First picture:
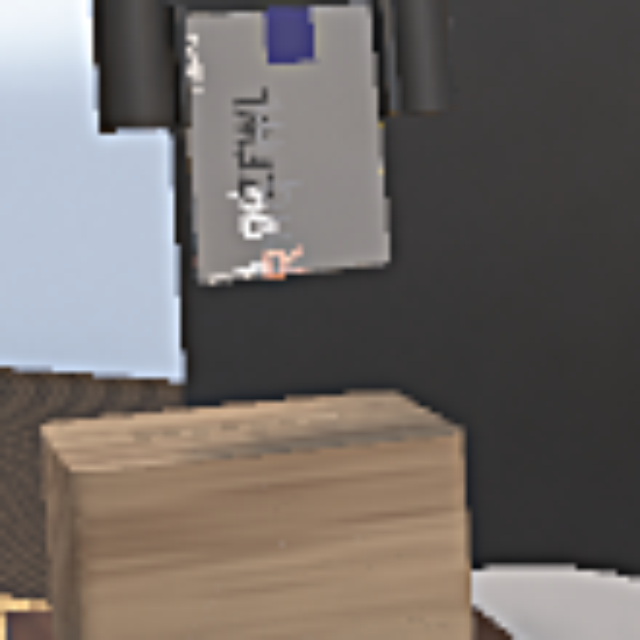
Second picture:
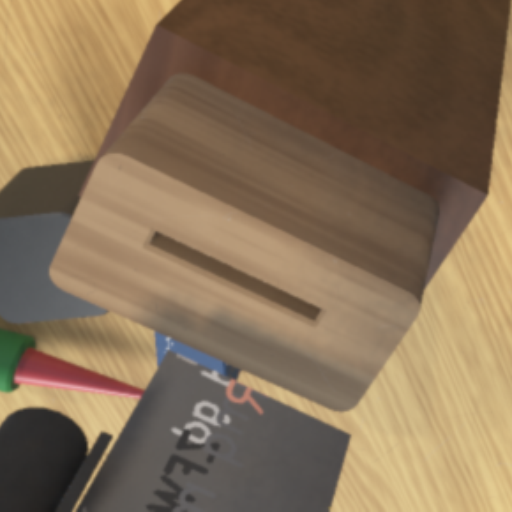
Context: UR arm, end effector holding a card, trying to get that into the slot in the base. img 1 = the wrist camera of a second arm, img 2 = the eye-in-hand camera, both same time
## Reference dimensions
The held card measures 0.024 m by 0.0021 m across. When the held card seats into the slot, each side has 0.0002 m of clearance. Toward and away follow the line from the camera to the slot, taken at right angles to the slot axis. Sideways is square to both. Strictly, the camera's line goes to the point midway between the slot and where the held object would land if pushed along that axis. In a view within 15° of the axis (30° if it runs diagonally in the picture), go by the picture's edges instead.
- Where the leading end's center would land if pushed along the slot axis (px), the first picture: (301,418)
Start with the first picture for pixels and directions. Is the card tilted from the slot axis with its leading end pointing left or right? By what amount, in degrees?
Right, 1.4°
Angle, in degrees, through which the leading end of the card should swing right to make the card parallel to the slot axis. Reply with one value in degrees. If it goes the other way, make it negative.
-1.4
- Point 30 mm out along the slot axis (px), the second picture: (150,451)
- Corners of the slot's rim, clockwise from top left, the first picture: (133,432), (328,413), (335,418), (137,437)
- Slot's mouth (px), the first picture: (234,425)
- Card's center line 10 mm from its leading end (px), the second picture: (231,461)
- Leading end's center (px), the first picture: (293,272)
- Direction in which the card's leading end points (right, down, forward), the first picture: [0.08, 1.00, -0.01]
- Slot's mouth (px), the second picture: (235,279)
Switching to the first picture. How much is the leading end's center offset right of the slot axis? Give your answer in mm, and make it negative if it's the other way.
8
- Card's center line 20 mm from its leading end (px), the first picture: (280,108)
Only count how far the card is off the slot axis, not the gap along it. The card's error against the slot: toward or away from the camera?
Away
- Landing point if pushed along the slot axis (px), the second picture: (294,304)
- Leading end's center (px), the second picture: (258,397)
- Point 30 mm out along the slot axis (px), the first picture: (221,175)
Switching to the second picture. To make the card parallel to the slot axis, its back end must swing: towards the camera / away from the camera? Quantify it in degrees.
Away, 0.7°
